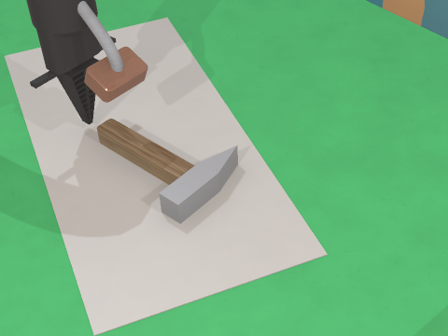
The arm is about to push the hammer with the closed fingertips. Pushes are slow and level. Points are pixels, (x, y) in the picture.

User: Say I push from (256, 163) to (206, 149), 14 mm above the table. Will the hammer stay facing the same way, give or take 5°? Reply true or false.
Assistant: false

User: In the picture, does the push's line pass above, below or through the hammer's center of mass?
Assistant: Above it

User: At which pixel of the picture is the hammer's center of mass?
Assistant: (193, 183)

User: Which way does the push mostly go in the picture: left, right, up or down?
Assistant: left
